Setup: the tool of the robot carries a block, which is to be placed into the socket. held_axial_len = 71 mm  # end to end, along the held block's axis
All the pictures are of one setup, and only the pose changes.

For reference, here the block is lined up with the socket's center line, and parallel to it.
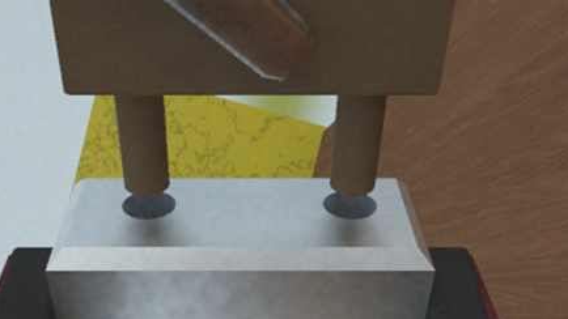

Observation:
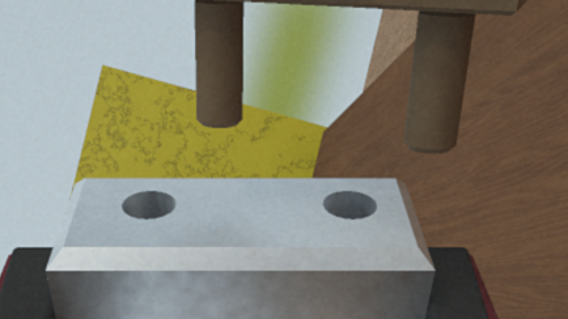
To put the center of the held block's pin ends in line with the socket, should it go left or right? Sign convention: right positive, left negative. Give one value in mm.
-7.7
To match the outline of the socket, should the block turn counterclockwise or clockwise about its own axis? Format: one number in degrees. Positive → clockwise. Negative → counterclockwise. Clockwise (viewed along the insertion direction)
-24

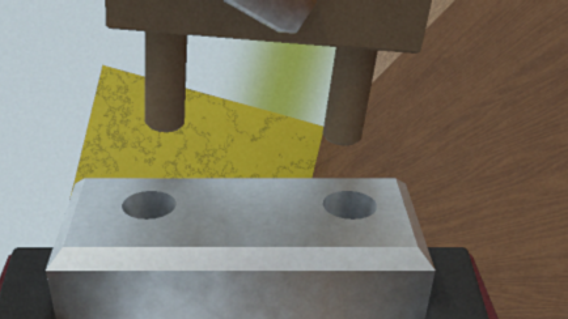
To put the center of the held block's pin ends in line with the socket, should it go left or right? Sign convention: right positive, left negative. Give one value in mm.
-0.4
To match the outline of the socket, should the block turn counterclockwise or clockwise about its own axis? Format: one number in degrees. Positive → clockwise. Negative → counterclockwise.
0

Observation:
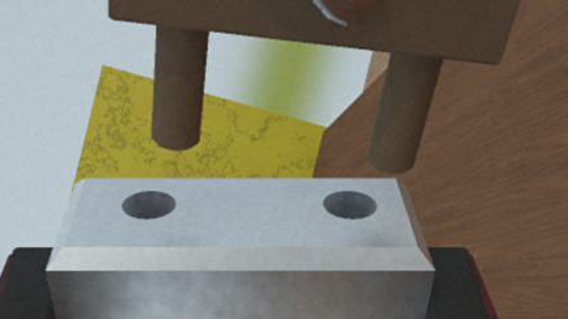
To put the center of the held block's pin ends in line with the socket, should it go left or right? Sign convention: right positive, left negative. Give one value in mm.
-3.8
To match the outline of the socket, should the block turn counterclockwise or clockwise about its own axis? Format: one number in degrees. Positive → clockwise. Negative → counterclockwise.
0

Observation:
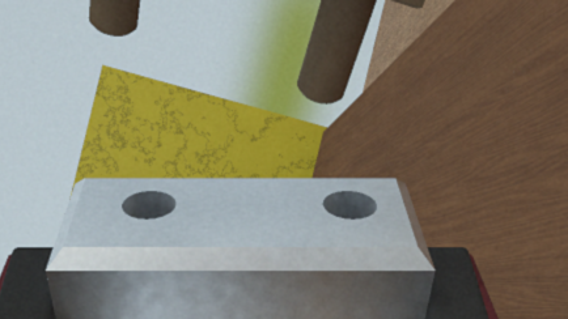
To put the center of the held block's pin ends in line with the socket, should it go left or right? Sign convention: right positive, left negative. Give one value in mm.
3.8
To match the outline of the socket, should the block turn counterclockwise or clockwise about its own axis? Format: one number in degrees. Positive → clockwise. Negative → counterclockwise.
-13

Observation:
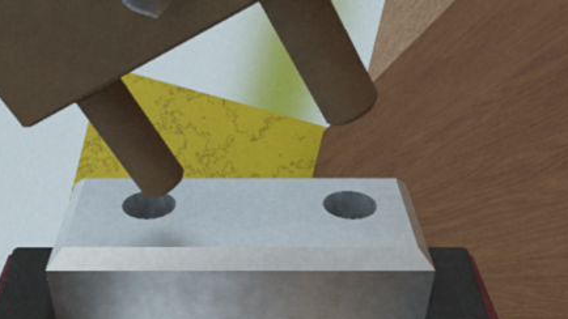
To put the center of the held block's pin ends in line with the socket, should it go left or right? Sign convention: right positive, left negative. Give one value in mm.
-0.2
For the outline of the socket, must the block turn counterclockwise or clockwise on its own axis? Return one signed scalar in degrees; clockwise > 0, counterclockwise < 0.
-22

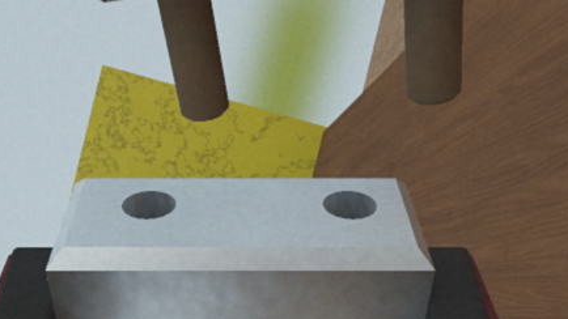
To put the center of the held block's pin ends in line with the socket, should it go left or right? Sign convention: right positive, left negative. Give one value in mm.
-7.0
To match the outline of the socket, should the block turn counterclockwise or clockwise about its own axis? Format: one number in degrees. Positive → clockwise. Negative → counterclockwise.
-12

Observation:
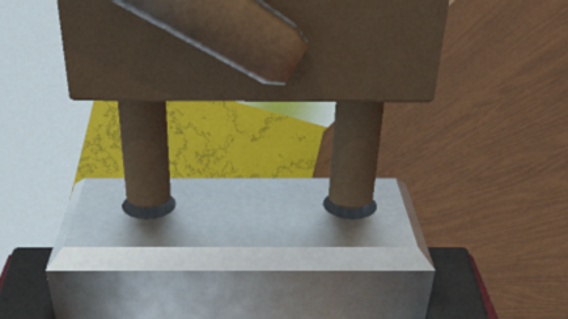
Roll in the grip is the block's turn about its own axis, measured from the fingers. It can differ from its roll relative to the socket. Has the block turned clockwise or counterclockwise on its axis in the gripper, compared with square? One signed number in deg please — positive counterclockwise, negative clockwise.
1
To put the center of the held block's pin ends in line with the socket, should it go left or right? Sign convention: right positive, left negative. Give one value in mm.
0.0
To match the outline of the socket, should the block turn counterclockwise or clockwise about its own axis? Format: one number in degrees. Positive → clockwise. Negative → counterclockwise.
0
